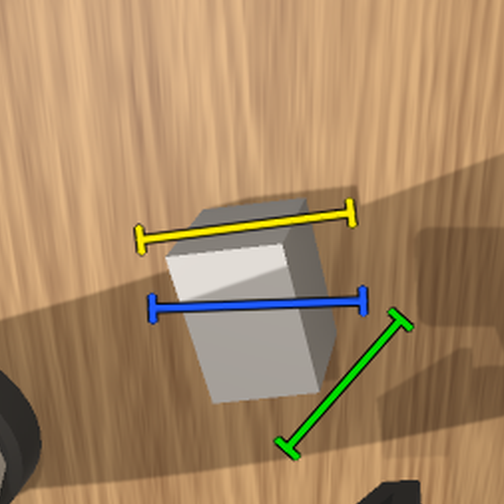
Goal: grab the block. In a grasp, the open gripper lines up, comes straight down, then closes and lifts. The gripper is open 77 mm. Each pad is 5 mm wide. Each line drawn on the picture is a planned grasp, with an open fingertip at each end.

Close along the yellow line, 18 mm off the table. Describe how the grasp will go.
It's held firmly, and lifts cleanly.
